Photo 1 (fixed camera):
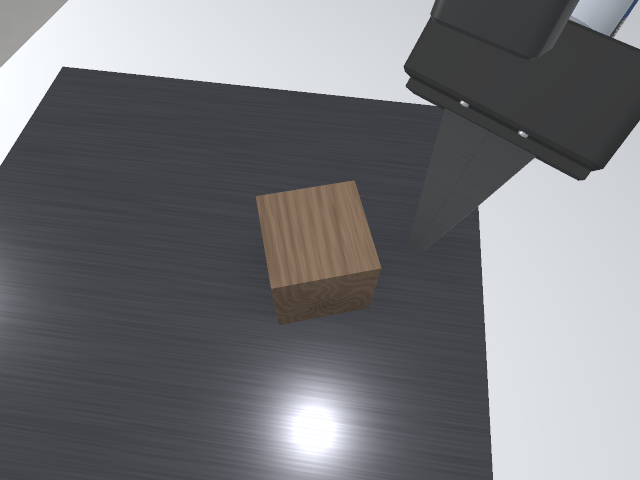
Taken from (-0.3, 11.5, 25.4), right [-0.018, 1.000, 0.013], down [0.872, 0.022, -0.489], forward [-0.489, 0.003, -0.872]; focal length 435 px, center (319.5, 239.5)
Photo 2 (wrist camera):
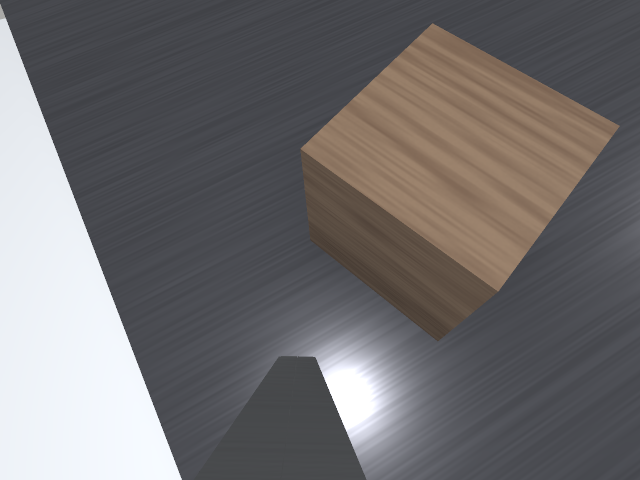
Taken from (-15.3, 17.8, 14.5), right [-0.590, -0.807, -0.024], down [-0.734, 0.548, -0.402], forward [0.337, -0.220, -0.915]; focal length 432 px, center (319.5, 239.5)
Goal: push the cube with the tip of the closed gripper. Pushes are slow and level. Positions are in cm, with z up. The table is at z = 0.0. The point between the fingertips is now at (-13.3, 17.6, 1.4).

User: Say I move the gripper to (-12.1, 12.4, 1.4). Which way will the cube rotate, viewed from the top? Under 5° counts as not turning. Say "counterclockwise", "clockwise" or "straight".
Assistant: straight
